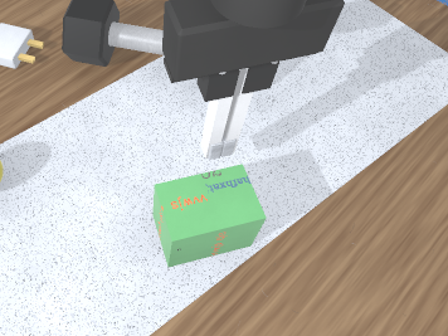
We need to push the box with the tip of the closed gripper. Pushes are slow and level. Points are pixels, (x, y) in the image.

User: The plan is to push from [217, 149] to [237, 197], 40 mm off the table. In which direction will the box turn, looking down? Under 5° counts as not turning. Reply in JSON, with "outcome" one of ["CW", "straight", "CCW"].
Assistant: {"outcome": "CW"}
